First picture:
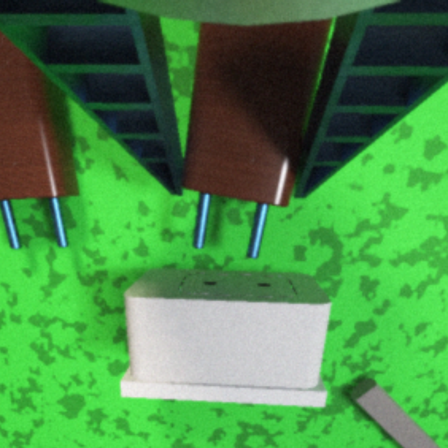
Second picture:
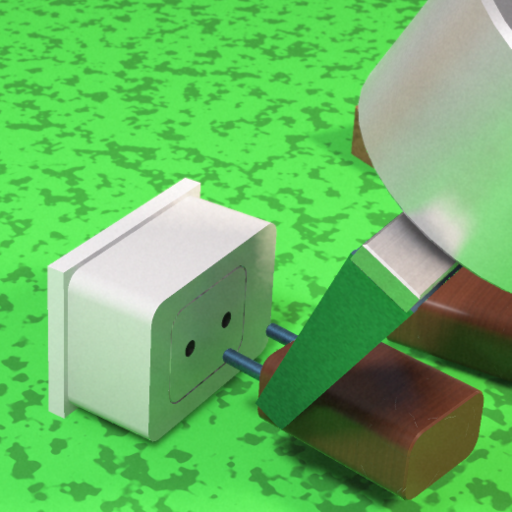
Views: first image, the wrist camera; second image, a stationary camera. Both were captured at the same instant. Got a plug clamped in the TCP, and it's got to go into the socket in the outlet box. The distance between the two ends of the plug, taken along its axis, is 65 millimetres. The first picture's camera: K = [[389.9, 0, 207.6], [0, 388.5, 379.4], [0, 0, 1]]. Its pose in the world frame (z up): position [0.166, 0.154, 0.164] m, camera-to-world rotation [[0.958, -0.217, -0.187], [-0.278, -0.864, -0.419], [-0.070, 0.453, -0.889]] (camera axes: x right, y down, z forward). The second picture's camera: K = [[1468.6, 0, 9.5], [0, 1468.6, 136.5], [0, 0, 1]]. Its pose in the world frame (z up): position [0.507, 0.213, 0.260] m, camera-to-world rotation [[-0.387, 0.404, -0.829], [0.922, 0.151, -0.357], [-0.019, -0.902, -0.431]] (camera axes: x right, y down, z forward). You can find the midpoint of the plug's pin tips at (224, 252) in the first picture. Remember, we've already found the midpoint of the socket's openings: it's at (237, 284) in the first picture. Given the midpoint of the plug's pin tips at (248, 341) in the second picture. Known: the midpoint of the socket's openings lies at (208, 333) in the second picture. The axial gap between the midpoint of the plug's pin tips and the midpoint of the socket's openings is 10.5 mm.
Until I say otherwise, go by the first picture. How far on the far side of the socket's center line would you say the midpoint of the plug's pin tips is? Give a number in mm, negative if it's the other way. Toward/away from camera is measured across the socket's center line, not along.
0.8
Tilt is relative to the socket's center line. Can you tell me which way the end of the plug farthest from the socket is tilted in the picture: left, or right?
Right
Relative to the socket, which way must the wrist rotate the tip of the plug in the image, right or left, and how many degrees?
Right, 8 degrees
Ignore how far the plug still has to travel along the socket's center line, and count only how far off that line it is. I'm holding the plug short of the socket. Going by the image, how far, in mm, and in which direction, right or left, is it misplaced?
4.7 mm, left
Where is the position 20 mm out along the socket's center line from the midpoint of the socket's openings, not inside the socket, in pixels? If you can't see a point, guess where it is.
(240, 223)
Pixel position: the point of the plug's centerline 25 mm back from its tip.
(239, 171)
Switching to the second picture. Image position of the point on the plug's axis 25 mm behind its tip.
(318, 378)
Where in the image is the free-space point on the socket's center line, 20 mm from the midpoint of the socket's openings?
(268, 358)
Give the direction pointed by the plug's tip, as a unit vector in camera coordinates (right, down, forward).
[-0.67, -0.32, 0.67]
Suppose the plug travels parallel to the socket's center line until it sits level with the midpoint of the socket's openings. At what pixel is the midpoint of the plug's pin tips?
(217, 329)
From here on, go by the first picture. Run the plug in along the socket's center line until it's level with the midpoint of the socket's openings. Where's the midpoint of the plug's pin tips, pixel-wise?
(223, 283)
